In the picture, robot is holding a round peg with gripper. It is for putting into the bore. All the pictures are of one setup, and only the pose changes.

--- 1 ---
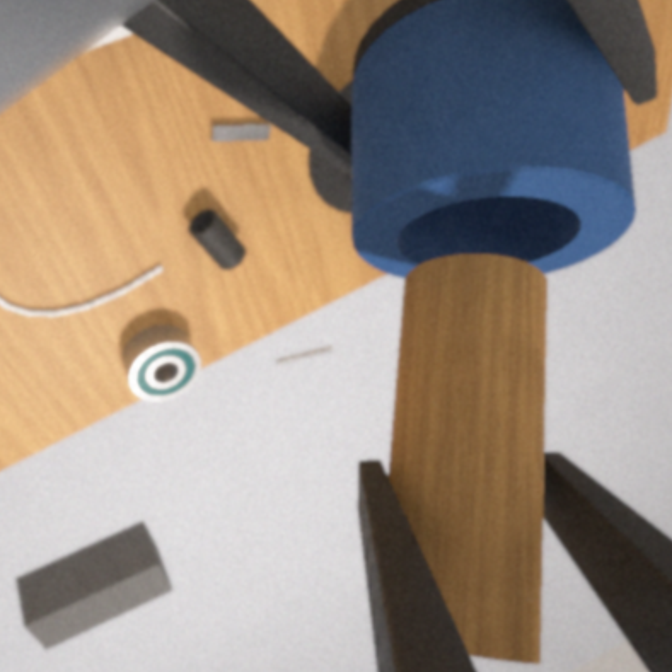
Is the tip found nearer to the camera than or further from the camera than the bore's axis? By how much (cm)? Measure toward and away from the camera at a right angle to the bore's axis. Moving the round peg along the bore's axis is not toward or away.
0.27 cm further
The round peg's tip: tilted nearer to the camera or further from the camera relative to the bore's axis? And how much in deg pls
4° further
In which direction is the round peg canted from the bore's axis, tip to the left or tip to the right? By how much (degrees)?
5° right
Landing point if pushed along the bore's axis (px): [472, 247]

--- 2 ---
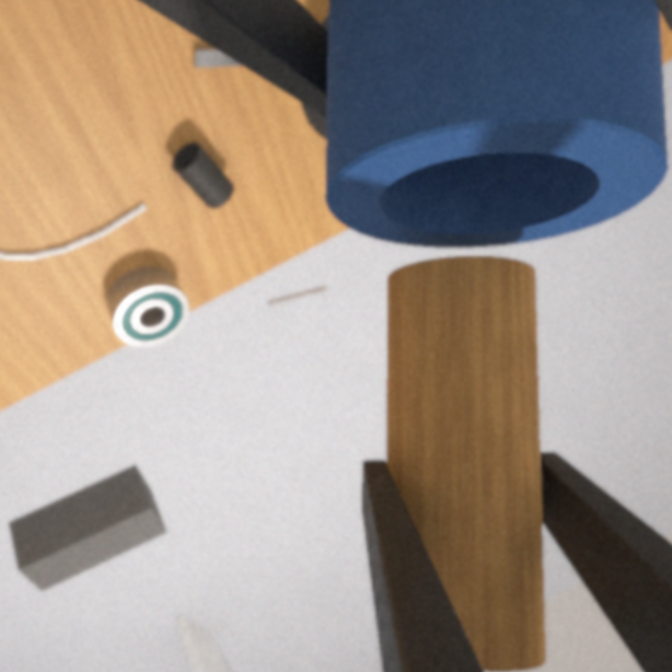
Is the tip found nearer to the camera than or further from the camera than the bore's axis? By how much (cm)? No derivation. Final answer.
1.41 cm further
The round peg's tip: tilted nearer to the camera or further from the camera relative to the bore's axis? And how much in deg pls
0°
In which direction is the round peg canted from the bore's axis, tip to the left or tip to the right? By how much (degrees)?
0°
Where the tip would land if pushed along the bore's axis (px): [458, 240]
